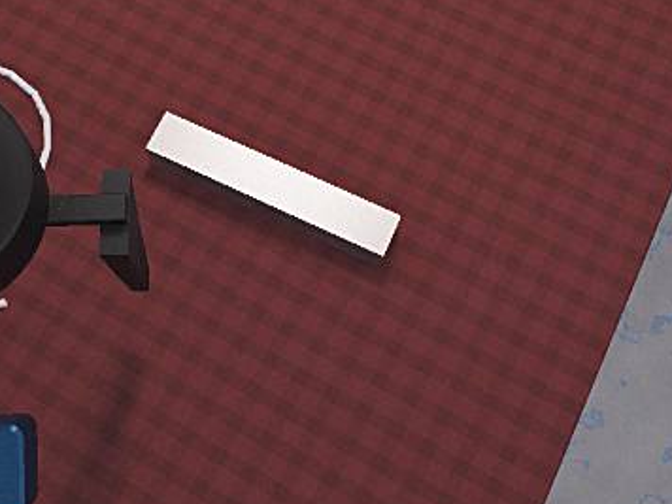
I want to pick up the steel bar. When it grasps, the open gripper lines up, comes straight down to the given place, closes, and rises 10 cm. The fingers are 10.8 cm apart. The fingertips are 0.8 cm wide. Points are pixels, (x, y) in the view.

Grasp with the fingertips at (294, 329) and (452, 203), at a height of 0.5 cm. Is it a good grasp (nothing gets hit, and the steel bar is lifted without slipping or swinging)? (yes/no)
no
